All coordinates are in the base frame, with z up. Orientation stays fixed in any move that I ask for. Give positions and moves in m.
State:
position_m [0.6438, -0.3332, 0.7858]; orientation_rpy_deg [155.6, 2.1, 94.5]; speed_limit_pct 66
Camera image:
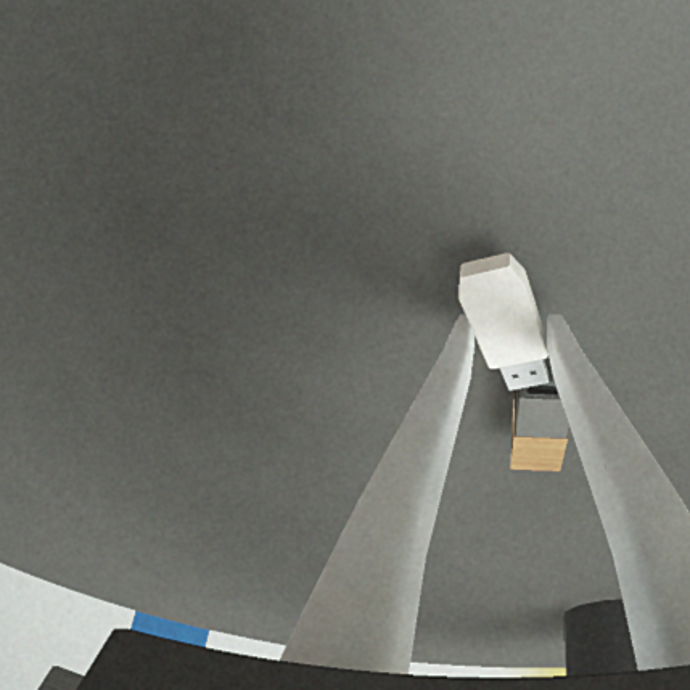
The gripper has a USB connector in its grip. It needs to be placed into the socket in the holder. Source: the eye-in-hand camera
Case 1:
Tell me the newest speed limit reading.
66%
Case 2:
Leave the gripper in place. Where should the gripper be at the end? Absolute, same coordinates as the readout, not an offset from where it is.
[0.6438, -0.3332, 0.7858]
